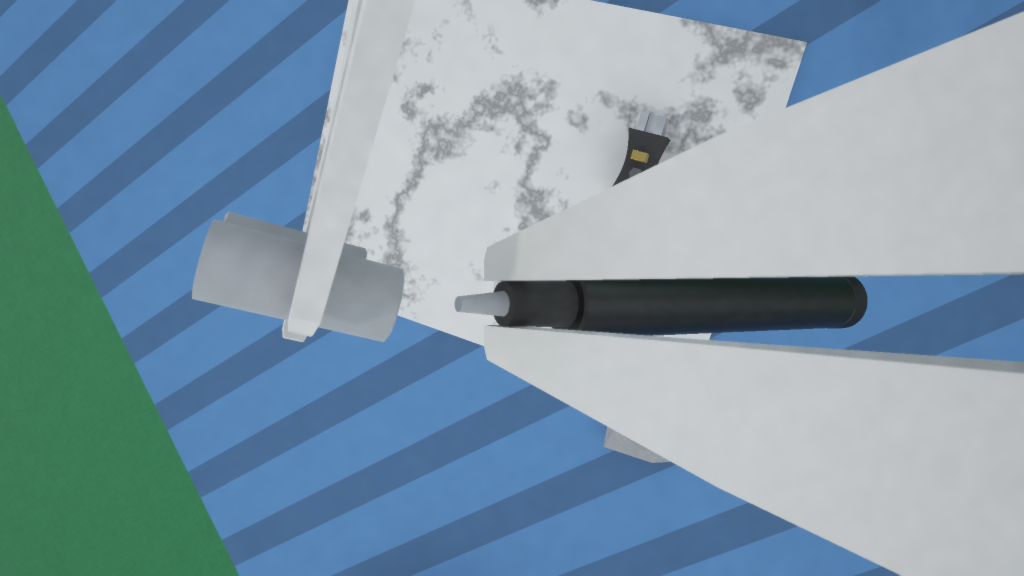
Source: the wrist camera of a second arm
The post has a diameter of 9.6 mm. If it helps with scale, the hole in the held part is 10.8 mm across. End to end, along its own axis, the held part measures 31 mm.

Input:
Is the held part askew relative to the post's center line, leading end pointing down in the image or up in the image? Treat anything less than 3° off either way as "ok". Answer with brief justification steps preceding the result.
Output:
Leading end at (393, 305)
30 mm back along its center line: (211, 260)
If it were straight, that would be at (206, 307)
The difference has a component of 47.5 px up in the image
At about 6.43 px/mm, that's 47.5 / 6.43 = 7.4 mm
Its tail end leans asin(7.4 / 30) = 14° that way, so its leading end points down in the image
So: Down
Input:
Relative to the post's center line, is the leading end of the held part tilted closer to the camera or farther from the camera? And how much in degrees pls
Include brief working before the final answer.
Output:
If it were straight, the held part would be seen about 69° from end-on
It's seen about 80° from end-on
Its tail end leans 80 - 69 = 11° farther from the camera, so its leading end points closer to the camera
So: 11° closer
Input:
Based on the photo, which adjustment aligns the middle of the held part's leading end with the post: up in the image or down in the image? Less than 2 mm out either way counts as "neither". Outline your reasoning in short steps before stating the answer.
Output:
Leading end at (393, 305), post at (458, 304)
Gap along the axis ≈ 12.5 mm
Pushed straight on, it lands at (457, 304)
Its miss has a component of 0.6 px down in the image
Scale that way ≈ 5.45 px/mm
Offset = 0.6 / 5.45 = 0.1 mm
So: neither
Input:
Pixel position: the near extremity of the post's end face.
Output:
(461, 304)
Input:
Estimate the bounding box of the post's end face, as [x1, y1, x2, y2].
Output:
[454, 296, 461, 312]
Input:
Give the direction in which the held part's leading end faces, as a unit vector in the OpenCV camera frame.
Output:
[0.91, 0.25, 0.32]
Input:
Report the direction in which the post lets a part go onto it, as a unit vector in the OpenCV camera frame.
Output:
[0.85, 0.00, 0.52]
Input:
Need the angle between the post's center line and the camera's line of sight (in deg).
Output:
63
